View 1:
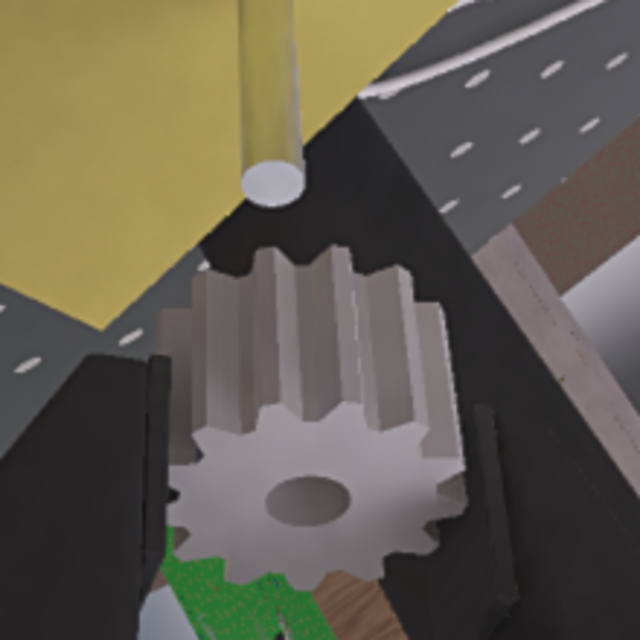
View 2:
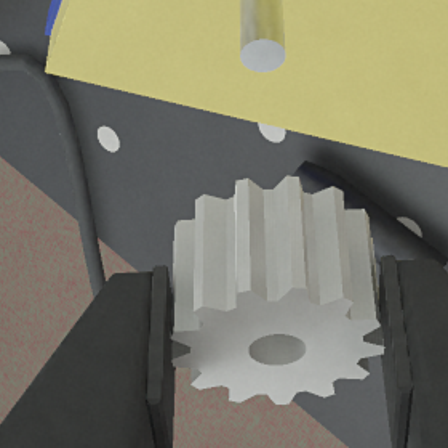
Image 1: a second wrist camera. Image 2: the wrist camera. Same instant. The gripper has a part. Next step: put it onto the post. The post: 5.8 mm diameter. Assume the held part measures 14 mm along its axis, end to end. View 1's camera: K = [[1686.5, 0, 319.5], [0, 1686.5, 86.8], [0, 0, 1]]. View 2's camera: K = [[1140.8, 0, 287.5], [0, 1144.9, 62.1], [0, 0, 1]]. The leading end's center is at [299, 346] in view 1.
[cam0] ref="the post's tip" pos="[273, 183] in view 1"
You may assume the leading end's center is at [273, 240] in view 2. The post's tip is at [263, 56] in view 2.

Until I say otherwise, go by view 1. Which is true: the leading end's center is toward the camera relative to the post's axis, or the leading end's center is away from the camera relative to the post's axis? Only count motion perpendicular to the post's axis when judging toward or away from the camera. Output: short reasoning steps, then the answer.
View 1: leading end at [299, 346], post at [273, 183]
View 2: leading end at [273, 240], post at [263, 56]
Let g be the gap along the axis, d the offset away from view 1's camera, and s the offset to the right in view 1
s ≈ 1.6 mm
In view 1 it looks 12.8 mm out along the axis: 0.7 g + 0.71 d - 0.01 s = 12.8
In view 2 it looks 21.3 mm out along the axis: 0.7 g - 0.68 d + 0.23 s = 21.3
Solving: g = 24.2 mm, d = -5.8 mm
So: Toward
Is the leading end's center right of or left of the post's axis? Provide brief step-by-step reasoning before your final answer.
Leading end at [299, 346], post at [273, 183]
Gap along the axis ≈ 24.2 mm
Pushed straight on, it lands at [288, 135]
Its miss has a component of 17.9 px right
Scale that way ≈ 11.08 px/mm
Offset = 17.9 / 11.08 = 1.6 mm
So: Right
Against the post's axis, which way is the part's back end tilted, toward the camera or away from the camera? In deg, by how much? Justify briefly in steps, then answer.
If it were straight, the part would be seen about 50° from end-on
It's seen about 50° from end-on
Its back end leans 50 - 50 = 0°
So: 0 degrees
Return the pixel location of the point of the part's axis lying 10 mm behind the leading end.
[305, 451]
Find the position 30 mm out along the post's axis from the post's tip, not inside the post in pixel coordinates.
[284, 453]
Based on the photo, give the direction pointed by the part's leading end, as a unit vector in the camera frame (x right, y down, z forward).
[-0.05, -0.66, 0.75]
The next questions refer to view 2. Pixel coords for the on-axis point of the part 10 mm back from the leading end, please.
[276, 314]
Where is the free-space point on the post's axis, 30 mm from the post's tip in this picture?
[270, 249]
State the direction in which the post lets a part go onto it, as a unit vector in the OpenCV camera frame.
[-0.04, -0.70, 0.71]
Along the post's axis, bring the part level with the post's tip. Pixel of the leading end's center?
[266, 89]
